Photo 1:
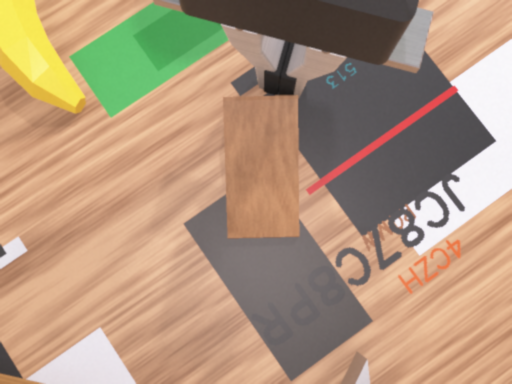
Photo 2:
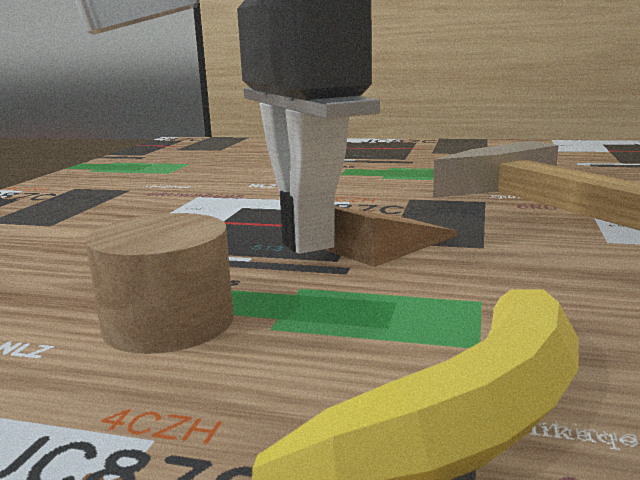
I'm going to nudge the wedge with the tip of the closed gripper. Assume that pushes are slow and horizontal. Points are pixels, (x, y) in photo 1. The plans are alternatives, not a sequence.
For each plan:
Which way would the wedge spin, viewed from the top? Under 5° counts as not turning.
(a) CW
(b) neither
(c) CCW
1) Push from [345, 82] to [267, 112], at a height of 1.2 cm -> c
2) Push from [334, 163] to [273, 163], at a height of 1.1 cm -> a
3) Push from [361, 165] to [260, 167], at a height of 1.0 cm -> a
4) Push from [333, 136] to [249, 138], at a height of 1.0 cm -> c
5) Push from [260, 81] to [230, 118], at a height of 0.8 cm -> c
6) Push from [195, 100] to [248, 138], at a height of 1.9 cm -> a
